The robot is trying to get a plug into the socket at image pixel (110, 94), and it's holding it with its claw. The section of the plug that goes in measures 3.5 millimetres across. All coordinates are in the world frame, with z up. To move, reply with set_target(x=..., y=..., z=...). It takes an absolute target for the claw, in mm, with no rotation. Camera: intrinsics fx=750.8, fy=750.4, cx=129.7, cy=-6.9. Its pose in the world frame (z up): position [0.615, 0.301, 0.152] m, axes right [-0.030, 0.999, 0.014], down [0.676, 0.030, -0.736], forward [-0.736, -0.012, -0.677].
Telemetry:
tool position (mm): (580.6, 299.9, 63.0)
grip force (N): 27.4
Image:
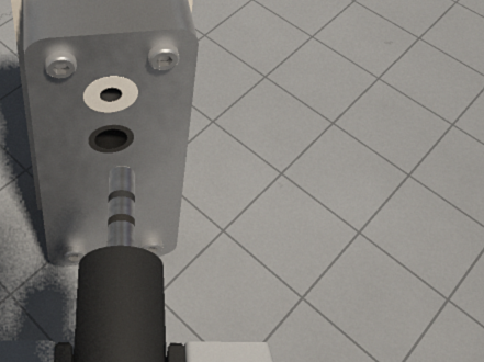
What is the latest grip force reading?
27.4 N
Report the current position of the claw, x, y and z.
(580.6, 299.9, 63.0)
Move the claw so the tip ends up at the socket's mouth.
set_target(x=560.6, y=297.4, z=54.9)
